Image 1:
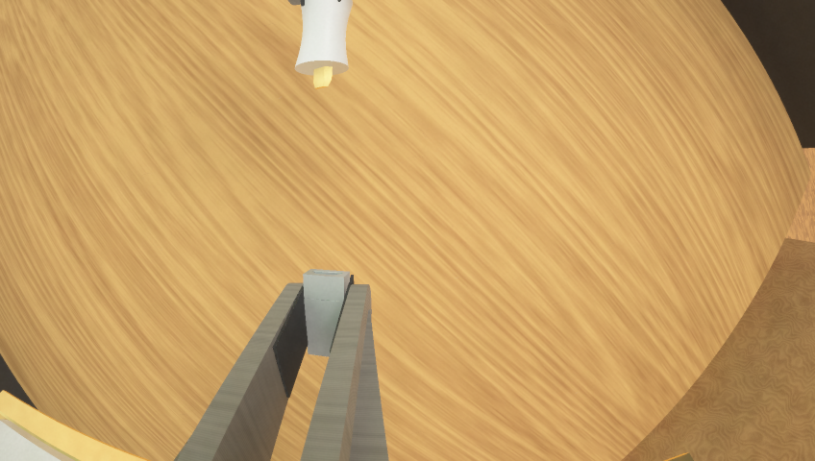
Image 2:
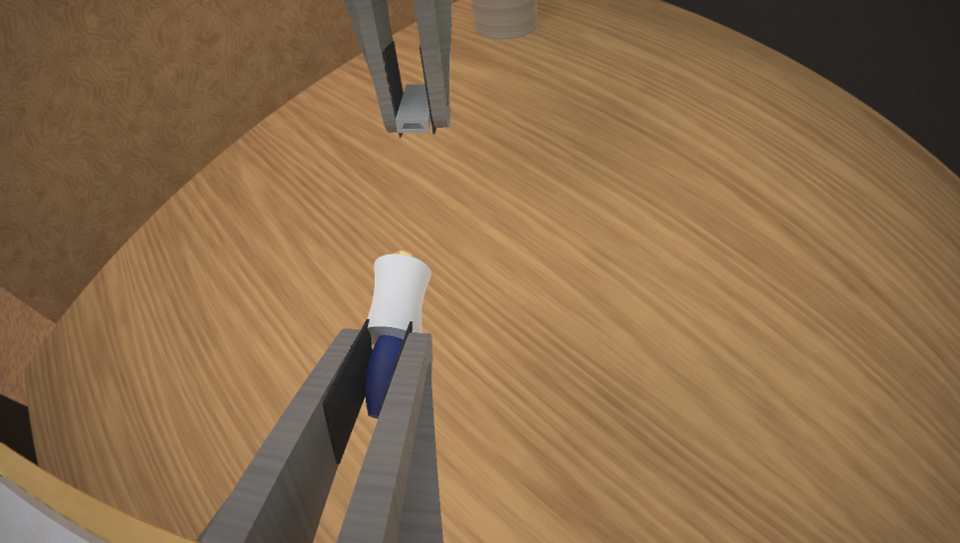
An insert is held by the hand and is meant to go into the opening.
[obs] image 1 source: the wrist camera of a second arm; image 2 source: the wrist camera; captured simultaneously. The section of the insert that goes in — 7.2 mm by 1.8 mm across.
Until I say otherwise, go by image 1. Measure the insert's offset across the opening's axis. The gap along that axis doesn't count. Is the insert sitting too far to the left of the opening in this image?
Yes

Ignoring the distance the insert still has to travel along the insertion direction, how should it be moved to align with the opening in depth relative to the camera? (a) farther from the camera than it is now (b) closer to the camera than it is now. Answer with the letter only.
b

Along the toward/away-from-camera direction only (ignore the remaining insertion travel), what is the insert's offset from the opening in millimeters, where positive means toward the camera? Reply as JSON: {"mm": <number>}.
{"mm": -6.6}
